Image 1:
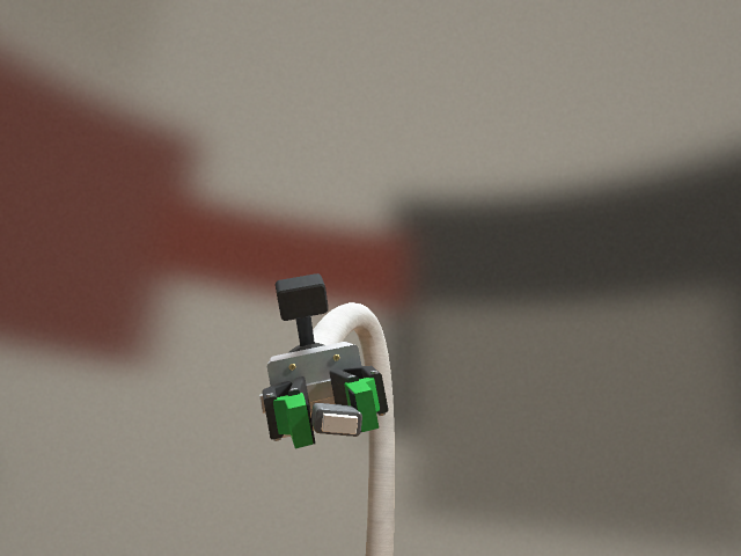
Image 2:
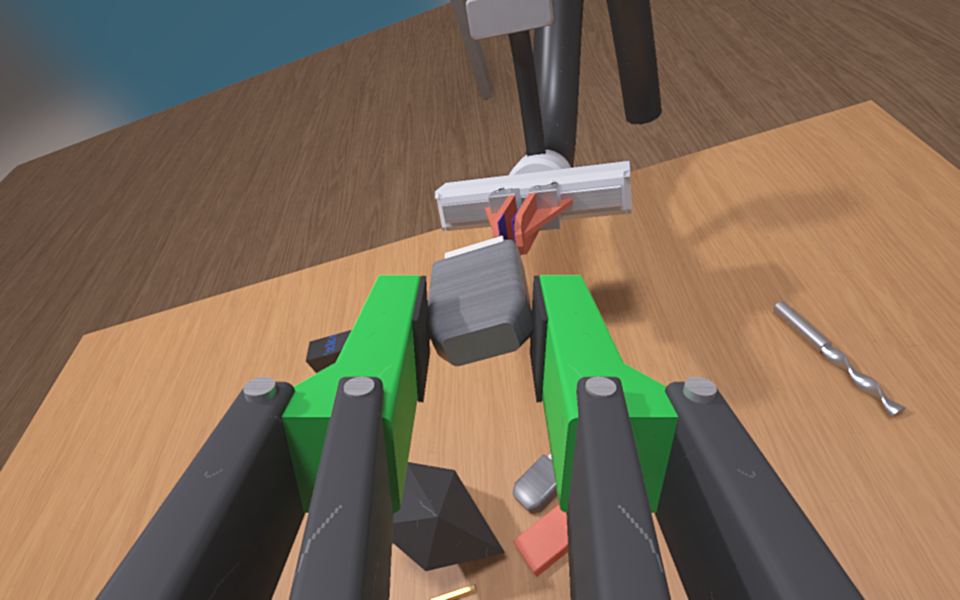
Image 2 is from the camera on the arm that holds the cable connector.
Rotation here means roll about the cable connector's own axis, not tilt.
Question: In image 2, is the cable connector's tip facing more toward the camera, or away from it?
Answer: away
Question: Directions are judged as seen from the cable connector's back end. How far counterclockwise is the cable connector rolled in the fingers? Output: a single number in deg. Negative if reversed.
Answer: 18
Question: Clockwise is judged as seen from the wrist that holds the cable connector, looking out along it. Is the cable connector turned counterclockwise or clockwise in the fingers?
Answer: counterclockwise
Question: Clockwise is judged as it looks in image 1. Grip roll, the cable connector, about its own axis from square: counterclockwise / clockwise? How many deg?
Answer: 18° clockwise
